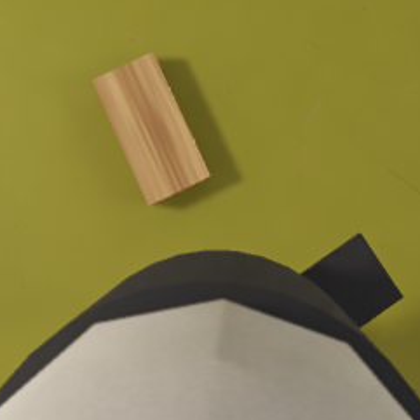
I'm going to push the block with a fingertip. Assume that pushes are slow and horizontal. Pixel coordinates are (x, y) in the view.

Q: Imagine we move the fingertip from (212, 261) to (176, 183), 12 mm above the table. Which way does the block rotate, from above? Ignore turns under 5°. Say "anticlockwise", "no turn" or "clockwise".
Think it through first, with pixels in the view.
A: In the view, it goes mostly up.
The center of mass is at (152, 129).
The push's line passes through the center of mass.
Pushing up, through the center of mass, slides it with almost no turn.
Answer: no turn
